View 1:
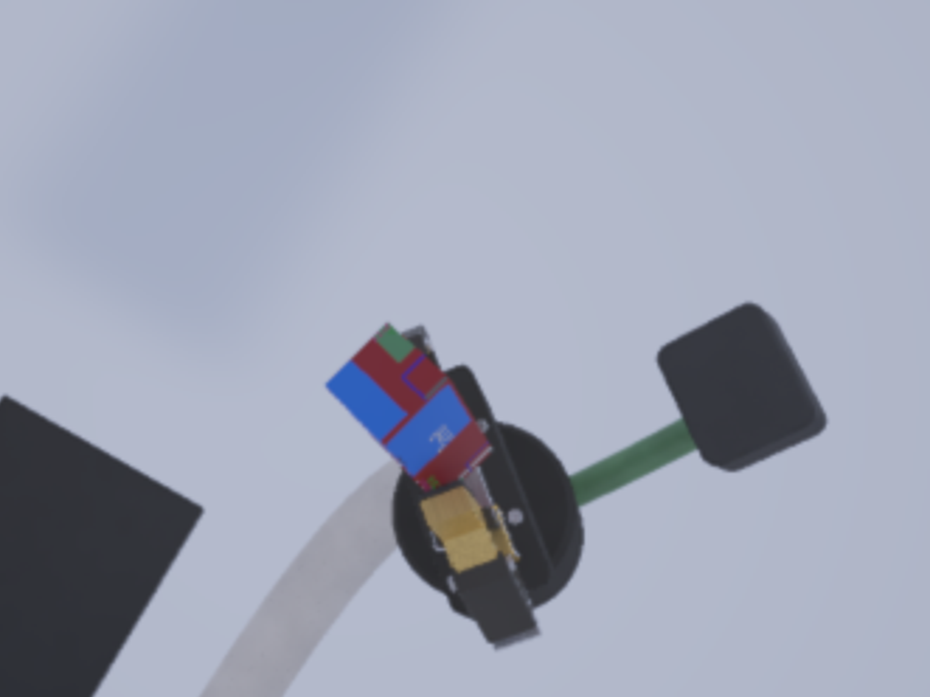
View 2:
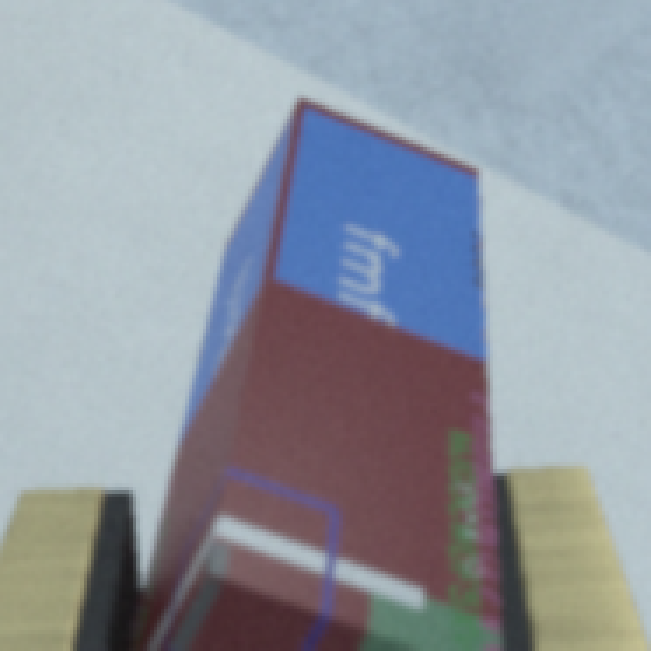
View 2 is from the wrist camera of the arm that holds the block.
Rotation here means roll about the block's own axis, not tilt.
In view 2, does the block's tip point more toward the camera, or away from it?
away

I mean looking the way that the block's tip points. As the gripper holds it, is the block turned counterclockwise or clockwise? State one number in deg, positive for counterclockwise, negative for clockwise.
-25

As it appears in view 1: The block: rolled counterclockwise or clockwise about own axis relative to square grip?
counterclockwise

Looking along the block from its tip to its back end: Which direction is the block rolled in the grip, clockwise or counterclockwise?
counterclockwise

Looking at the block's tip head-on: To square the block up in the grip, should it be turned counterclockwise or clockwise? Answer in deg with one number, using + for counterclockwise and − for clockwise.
-25

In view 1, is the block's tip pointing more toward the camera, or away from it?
toward
